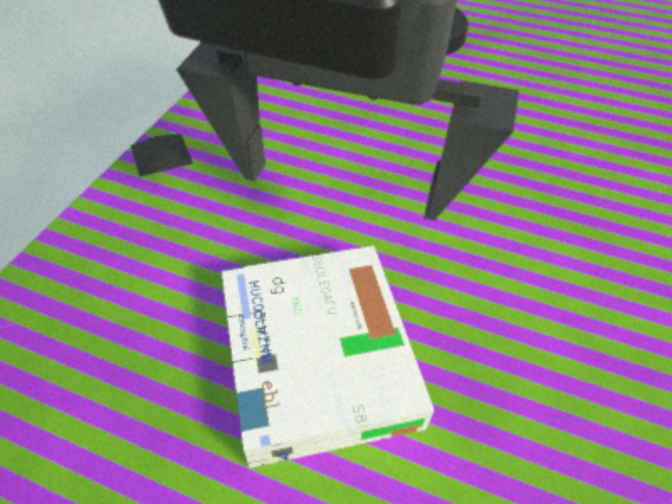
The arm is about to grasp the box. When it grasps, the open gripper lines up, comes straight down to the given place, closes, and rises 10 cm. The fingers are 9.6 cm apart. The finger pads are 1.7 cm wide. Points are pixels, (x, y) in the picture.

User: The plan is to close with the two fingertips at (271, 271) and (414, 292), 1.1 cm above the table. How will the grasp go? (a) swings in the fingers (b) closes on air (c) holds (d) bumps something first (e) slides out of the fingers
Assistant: d
